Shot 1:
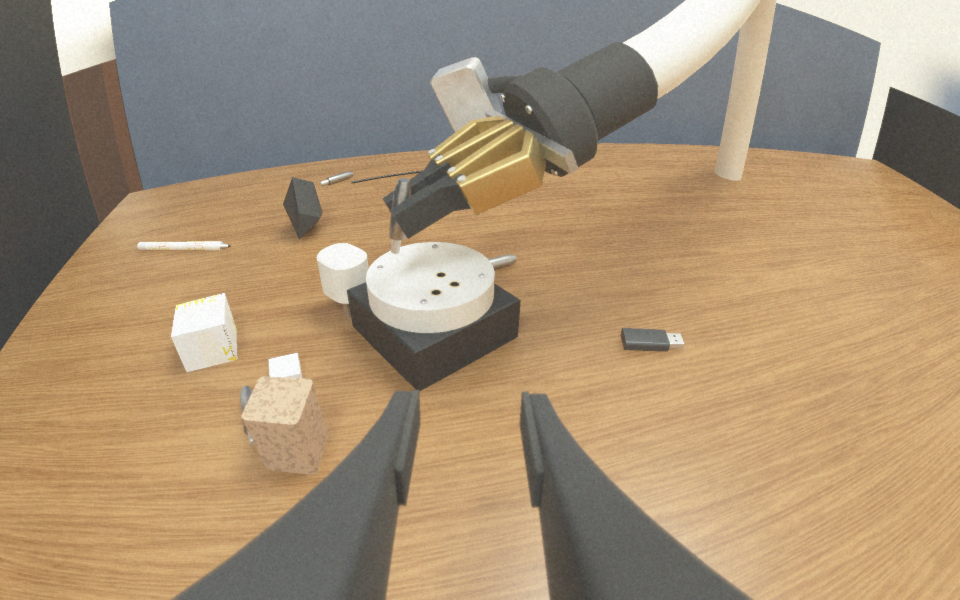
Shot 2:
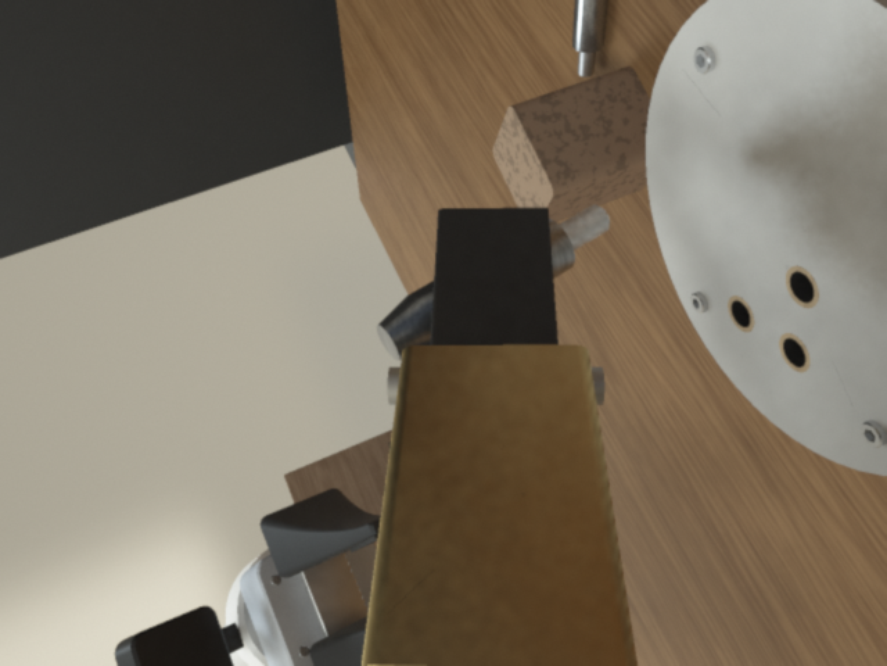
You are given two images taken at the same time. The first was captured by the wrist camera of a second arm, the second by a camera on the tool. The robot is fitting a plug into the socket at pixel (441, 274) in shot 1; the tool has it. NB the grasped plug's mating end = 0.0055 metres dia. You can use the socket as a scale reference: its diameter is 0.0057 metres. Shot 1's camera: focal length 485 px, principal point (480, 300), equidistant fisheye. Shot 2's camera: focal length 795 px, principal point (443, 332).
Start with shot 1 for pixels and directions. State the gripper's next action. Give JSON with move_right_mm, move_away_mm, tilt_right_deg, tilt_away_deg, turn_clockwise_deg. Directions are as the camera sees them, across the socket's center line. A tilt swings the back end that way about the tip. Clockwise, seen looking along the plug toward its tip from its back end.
{"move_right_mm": 28.0, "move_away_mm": 6.1, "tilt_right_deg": -10, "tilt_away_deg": -3, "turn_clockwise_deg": 0}
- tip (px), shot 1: (394, 253)
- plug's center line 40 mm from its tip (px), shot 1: (402, 191)
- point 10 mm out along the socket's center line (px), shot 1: (440, 261)
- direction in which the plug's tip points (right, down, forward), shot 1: [-0.19, 0.84, 0.50]
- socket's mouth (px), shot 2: (801, 287)
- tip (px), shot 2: (602, 216)
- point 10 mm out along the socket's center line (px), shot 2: (753, 308)
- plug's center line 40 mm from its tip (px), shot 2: (421, 322)
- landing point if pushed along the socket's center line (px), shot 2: (702, 178)
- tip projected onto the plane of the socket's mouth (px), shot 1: (397, 283)
